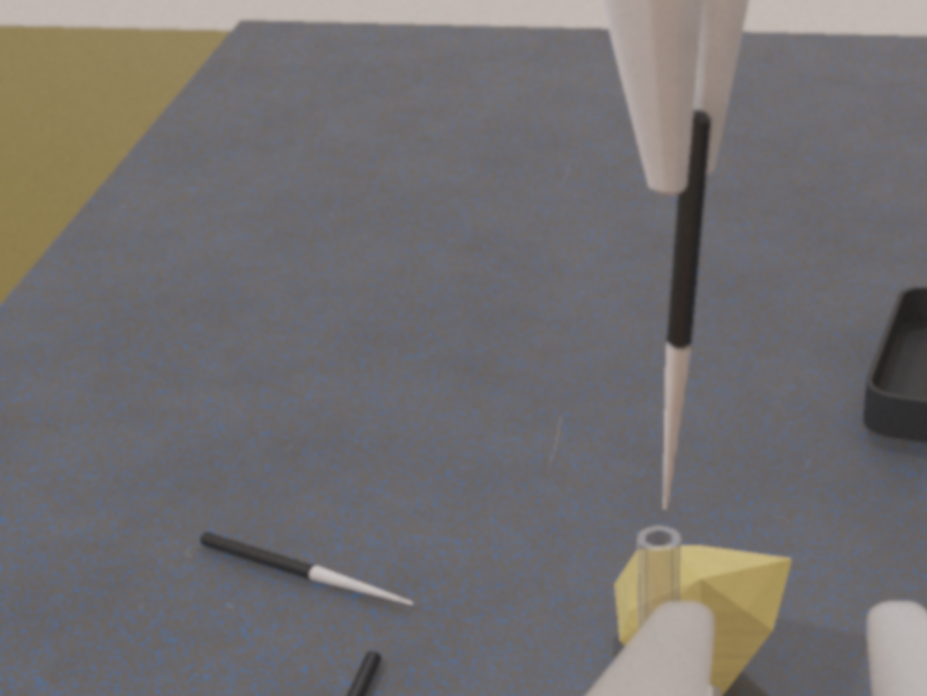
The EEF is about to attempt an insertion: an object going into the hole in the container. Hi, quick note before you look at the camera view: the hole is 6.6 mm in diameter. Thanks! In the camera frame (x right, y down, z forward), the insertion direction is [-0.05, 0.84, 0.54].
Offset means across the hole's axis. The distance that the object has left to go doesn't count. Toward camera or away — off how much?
2.8 mm away from the camera.
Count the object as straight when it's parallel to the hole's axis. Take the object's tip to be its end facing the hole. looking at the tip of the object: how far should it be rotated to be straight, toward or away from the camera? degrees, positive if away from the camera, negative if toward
-2°
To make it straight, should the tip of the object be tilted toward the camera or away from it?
The tip should be tilted 2° toward the camera.
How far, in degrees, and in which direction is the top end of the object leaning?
4° to the right
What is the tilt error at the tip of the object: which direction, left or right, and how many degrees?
Left, 4°
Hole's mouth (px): [659, 538]
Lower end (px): [665, 507]
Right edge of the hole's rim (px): [672, 538]
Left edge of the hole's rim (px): [645, 538]
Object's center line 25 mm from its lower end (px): [672, 417]
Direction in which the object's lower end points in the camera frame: [-0.12, 0.82, 0.56]
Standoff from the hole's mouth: 6.7 mm
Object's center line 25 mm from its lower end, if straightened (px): [665, 415]
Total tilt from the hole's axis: 4 degrees
